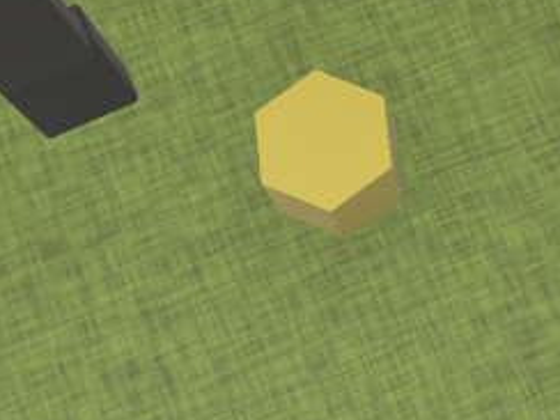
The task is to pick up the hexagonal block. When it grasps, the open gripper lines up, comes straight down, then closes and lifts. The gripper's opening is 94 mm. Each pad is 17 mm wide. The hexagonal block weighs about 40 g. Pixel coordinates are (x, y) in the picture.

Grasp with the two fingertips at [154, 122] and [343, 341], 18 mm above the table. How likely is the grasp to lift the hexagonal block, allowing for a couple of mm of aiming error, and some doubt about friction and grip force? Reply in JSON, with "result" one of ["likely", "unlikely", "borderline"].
{"result": "unlikely"}
